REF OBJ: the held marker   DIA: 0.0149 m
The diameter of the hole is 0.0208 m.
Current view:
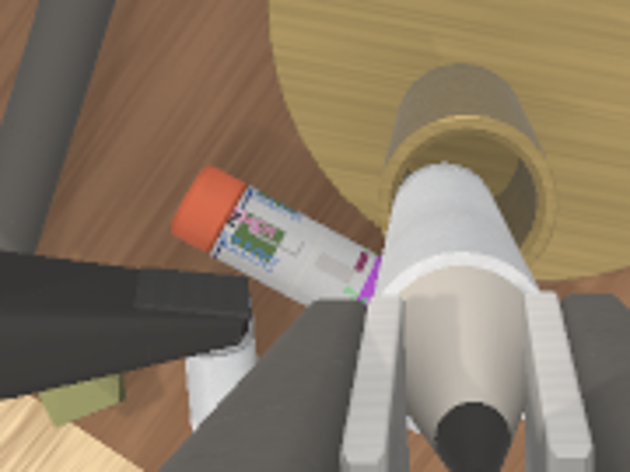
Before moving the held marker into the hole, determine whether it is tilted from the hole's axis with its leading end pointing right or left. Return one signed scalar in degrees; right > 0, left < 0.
-1

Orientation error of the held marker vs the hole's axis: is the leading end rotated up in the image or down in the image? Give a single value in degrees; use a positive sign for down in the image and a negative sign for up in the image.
6

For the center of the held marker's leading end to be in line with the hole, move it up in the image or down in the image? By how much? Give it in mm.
1 mm up

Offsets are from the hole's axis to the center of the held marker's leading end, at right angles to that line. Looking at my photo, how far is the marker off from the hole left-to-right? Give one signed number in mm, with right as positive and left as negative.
-4 mm

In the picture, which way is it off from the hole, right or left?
left
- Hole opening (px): (467, 205)
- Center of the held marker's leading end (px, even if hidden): (443, 213)
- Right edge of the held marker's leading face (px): (487, 212)
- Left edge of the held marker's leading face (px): (399, 213)
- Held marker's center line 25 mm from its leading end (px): (447, 240)
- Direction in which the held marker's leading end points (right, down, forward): [-0.03, -0.03, 1.00]
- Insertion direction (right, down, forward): [-0.01, -0.14, 0.99]

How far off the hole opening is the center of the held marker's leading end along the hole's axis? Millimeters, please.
Hard to tell from nearly end-on: roughly 0 to 15 mm. A side view would settle it.
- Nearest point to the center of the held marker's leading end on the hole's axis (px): (468, 208)
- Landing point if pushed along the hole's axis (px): (443, 209)
